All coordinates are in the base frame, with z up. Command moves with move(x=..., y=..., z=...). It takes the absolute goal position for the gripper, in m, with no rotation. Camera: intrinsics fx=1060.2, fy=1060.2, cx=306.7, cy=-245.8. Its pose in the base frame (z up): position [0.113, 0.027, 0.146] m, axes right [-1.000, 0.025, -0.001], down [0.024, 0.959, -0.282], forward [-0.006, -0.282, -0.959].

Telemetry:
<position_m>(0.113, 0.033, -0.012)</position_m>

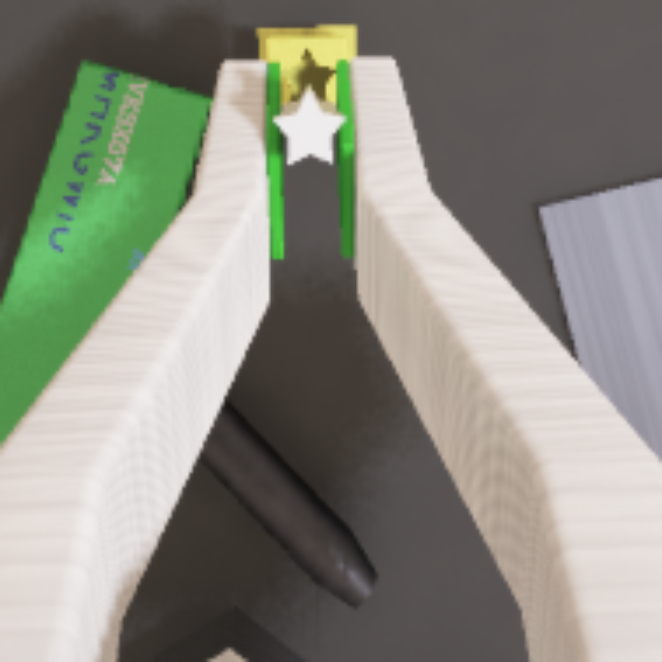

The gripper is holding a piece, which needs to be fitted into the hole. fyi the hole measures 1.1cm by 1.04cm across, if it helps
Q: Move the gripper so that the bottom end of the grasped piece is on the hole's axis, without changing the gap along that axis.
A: move(x=0.113, y=0.028, z=-0.012)
